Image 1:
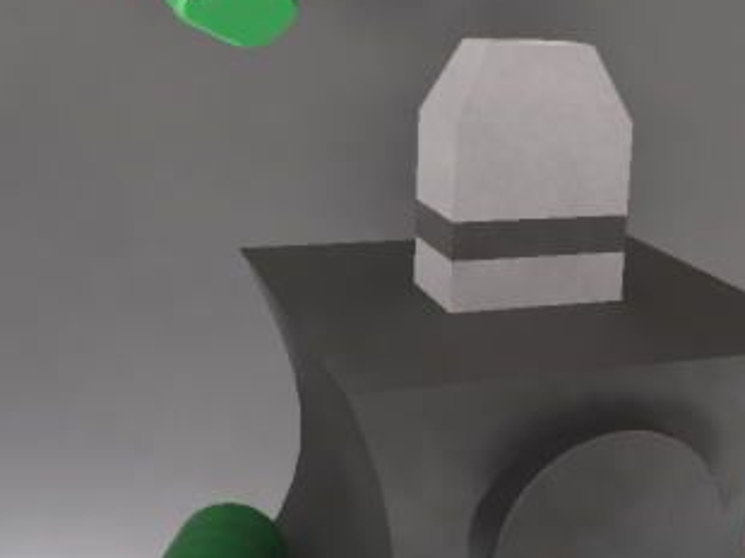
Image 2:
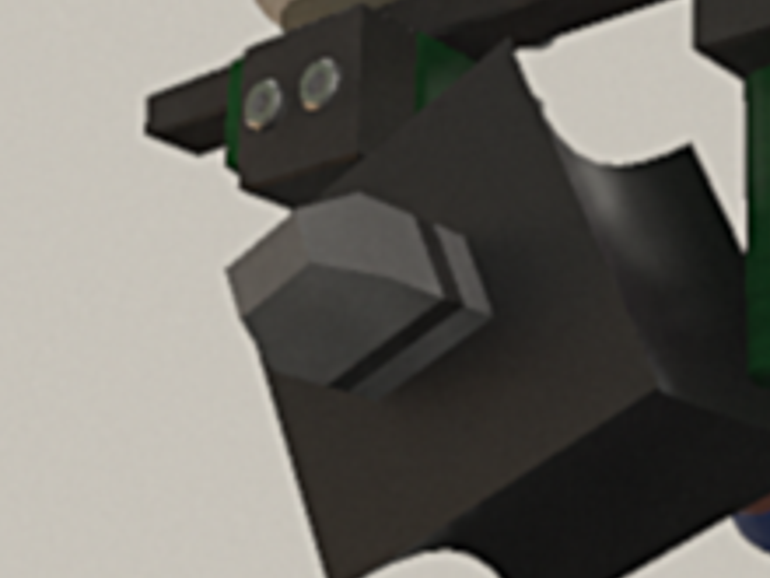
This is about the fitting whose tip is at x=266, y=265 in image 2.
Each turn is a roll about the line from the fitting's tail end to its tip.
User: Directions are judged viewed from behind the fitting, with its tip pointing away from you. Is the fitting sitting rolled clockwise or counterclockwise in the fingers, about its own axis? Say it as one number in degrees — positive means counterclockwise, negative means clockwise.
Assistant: -24

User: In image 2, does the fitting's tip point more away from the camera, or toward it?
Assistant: Toward
